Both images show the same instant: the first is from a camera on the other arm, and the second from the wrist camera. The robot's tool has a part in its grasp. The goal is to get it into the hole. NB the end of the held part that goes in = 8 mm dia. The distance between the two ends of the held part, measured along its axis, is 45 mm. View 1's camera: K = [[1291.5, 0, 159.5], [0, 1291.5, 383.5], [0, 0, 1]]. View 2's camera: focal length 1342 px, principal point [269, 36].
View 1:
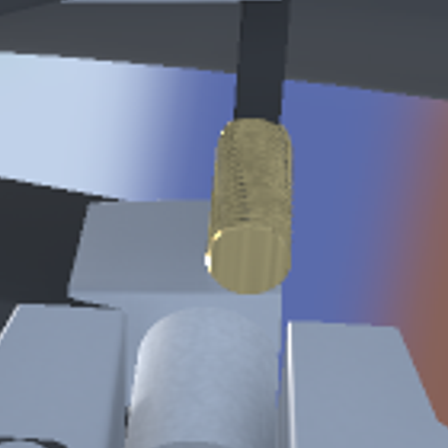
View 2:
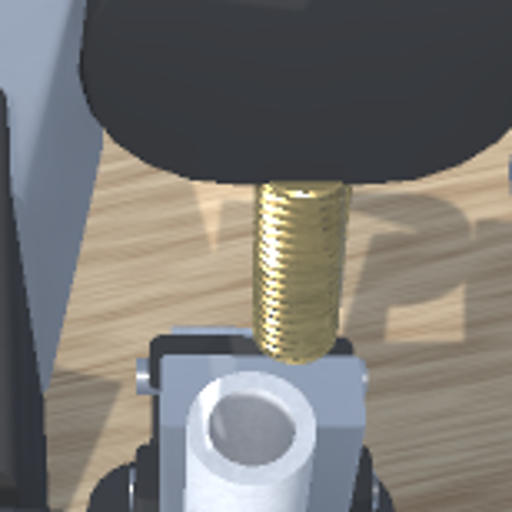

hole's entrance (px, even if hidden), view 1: [207, 363]
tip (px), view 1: [248, 261]
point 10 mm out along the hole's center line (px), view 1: [213, 294]
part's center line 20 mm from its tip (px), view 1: [254, 155]
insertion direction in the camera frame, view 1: [-0.08, 0.65, -0.76]
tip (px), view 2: [294, 330]
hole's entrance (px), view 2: [251, 426]
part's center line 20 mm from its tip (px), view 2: [303, 178]
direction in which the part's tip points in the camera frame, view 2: [-0.02, 0.76, 0.66]
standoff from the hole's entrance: 1.1 cm
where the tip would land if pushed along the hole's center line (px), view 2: [287, 399]
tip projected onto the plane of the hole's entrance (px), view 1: [244, 334]
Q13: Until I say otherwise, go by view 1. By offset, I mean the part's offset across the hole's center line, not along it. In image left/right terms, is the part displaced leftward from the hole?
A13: No
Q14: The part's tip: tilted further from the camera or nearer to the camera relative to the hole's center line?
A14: nearer
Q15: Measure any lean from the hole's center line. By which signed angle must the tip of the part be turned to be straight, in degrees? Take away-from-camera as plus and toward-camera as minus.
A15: +2°
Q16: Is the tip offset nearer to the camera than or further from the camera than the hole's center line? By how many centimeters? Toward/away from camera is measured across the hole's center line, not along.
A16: nearer, 0.3 cm
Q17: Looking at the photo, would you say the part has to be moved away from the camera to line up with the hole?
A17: Yes
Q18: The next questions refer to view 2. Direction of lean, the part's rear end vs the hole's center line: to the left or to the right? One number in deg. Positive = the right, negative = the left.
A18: -2
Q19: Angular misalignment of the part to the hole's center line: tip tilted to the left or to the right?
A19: right
